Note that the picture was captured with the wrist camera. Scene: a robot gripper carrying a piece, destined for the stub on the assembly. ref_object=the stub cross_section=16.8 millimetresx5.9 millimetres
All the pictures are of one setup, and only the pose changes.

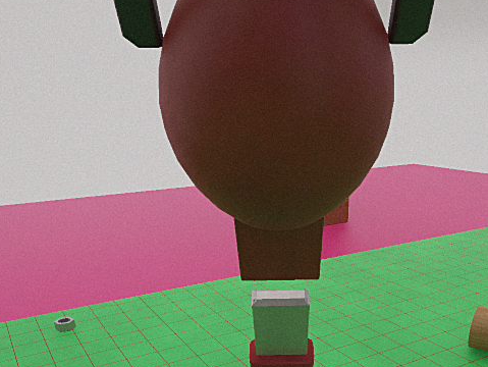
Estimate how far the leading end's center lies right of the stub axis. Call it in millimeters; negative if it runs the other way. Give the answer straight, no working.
0.0
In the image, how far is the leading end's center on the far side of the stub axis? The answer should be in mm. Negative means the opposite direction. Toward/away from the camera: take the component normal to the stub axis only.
0.0
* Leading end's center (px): x=280, y=267

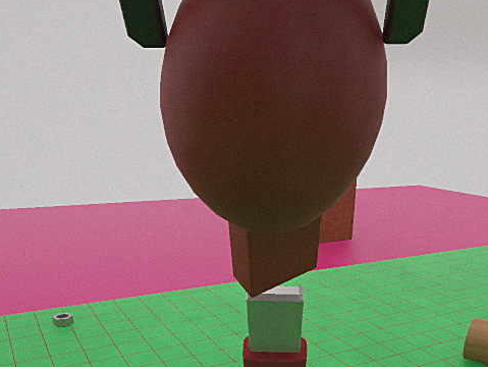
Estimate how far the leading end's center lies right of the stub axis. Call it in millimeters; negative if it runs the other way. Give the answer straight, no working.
0.0
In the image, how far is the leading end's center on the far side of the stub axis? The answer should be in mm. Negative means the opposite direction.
-4.0
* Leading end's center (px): x=275, y=271

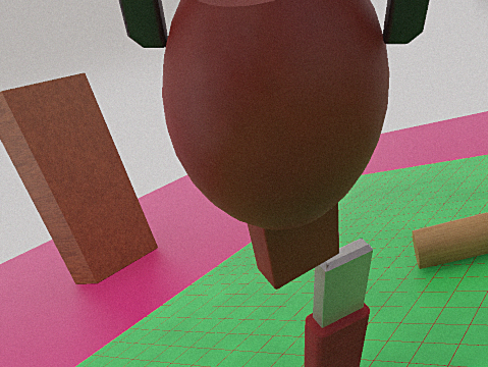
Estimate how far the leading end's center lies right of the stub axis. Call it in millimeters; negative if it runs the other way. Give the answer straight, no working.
-12.7
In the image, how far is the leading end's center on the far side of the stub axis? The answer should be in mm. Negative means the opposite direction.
-9.1
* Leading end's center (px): x=298, y=260

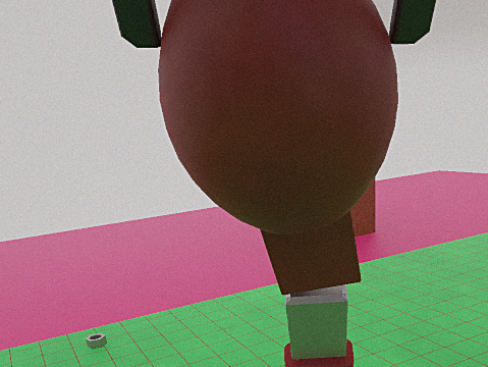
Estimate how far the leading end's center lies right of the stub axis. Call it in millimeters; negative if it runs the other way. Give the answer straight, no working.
1.3
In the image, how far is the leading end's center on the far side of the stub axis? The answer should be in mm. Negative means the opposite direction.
1.2
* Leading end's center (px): x=320, y=276

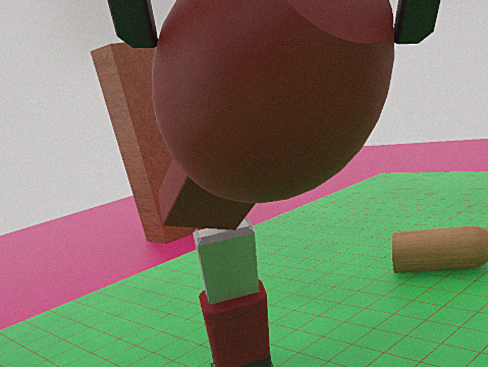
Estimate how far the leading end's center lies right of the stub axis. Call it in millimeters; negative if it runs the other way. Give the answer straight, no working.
-6.1
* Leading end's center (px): x=198, y=212

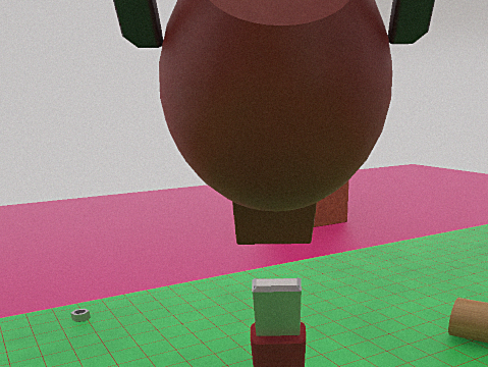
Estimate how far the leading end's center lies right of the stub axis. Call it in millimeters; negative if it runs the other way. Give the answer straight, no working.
-0.5
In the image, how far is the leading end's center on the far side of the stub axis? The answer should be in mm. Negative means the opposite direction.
-7.6
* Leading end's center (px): x=273, y=229

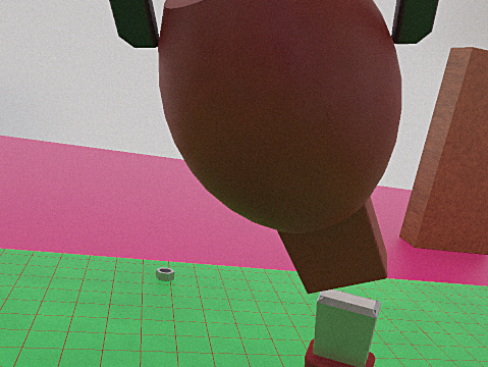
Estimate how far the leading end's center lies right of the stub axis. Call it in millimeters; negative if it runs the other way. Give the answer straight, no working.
-1.7
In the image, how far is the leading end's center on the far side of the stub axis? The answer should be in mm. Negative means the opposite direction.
0.3
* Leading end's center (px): x=346, y=273

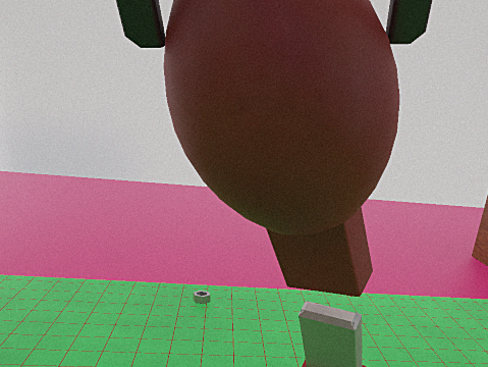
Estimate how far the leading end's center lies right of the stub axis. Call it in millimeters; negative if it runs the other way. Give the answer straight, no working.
0.7
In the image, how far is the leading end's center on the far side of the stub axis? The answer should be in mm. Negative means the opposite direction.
1.7
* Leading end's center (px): x=329, y=279
